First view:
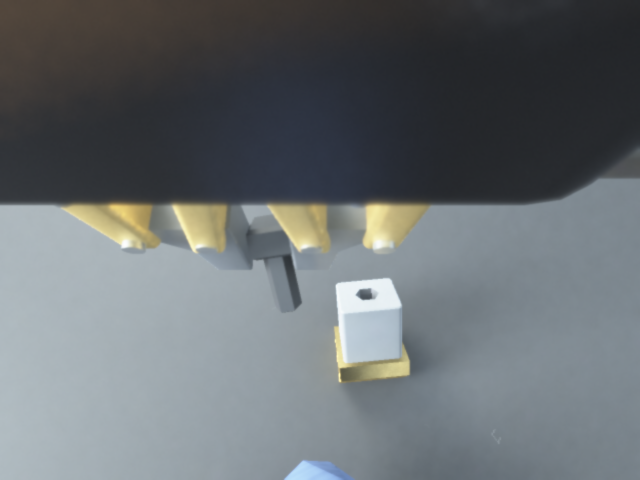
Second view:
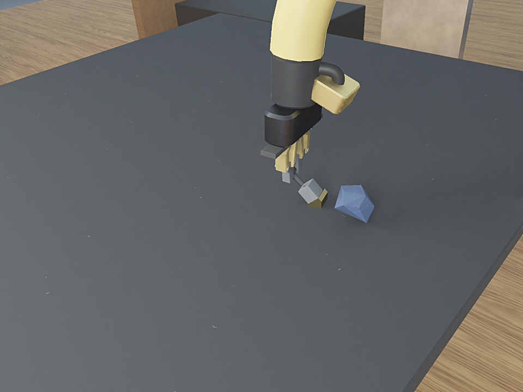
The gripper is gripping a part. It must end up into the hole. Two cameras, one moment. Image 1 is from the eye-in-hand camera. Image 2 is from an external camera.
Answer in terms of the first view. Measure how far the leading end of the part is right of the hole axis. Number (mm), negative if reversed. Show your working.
Tip at (289, 305), hole at (367, 294)
Gap along the axis ≈ 9.4 mm
Pushed straight in, it lands at (292, 332)
Its miss has a component of 77.1 px left
Scale that way ≈ 3.16 px/mm
Offset = 77.1 / 3.16 = 24.4 mm
=> -24.4
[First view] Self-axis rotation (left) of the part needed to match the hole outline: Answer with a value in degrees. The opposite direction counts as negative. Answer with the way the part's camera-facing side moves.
-2
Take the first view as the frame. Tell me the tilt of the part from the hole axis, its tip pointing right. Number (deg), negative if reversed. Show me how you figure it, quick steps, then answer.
Tip at (289, 305)
20 mm back along its center line: (273, 243)
If it were straight, that would be at (280, 242)
The difference has a component of 6.4 px left
At about 3.77 px/mm, that's 6.4 / 3.77 = 1.7 mm
Its tail end leans asin(1.7 / 20) = 5° that way, so its tip points right
=> 5
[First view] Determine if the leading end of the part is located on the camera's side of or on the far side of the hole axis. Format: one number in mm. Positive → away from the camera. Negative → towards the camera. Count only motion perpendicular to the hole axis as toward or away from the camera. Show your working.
The first view: tip at (289, 305), hole at (367, 294)
The second view: tip at (302, 184), hole at (305, 185)
Let g be the gap along the axis, d the offset away from the first view's camera, and s the offset to the right in the first view
s ≈ -24.4 mm
In the first view it looks -2.8 mm out along the axis: 0.84 g + 0.53 d + 0.06 s = -2.8
In the second view it looks -1.9 mm across the axis (right is positive): -0.77 d + 0.63 s = -1.9
Solving: g = 9.4 mm, d = -17.5 mm
=> -17.5
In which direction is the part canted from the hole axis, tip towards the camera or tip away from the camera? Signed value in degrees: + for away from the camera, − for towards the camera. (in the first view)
0
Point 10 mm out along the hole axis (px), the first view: (366, 267)
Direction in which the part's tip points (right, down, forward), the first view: [0.17, 0.90, 0.41]
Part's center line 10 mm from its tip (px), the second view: (297, 178)
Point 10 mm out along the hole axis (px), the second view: (300, 179)
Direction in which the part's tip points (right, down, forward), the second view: [0.68, 0.69, 0.23]
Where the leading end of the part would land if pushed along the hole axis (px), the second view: (307, 189)
